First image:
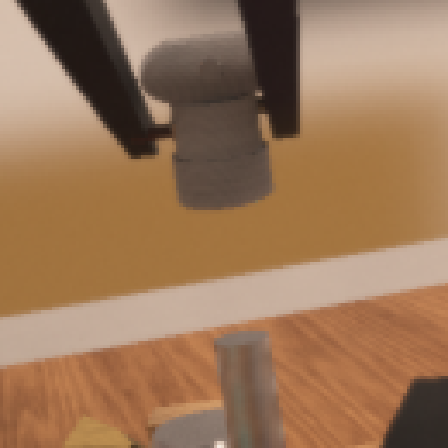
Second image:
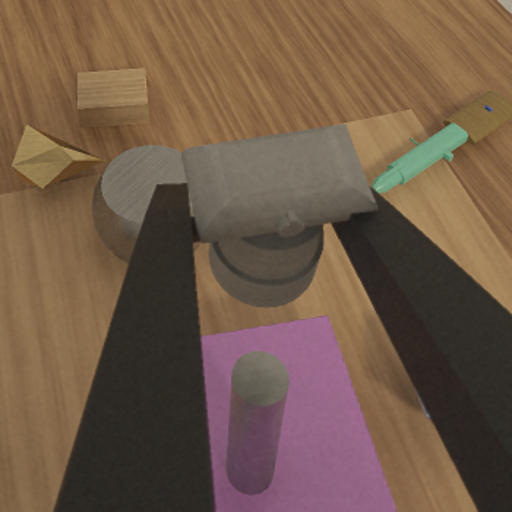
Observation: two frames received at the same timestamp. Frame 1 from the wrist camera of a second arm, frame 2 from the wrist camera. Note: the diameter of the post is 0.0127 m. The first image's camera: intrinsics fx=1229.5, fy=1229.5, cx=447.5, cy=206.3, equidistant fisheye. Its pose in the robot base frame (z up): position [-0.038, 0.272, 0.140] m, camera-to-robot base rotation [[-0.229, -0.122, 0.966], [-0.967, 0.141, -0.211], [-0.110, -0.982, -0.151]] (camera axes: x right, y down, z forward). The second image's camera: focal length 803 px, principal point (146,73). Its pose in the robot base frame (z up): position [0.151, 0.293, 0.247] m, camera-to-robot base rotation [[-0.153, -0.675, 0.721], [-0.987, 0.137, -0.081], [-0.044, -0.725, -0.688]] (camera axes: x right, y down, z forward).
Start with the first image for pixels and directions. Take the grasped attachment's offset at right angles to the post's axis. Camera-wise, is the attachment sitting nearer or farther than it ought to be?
farther
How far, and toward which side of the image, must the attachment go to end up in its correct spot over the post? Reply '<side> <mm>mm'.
left 1.2mm
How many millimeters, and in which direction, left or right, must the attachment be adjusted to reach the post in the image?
1.2 mm, left
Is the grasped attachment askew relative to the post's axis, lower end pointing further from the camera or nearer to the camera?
Further
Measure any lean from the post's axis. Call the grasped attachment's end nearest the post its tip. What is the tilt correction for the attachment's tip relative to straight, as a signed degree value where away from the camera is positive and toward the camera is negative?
-9°
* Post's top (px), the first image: (241,337)
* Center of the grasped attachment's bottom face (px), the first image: (226,195)
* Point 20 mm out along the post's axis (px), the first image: (228,249)
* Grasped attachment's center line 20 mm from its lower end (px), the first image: (214,109)
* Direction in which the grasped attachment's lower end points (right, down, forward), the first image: [0.08, 0.95, 0.29]
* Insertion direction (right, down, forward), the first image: [0.11, 0.98, 0.15]
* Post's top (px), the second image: (260,377)
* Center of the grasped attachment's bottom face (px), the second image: (262,256)
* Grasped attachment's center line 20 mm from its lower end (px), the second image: (271,209)
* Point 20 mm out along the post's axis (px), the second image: (265,332)
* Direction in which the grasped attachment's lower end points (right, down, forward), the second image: [0.03, 0.61, 0.79]
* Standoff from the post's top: 30.5 mm
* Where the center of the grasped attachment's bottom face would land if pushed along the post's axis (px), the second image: (254,331)
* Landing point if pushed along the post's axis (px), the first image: (244,325)
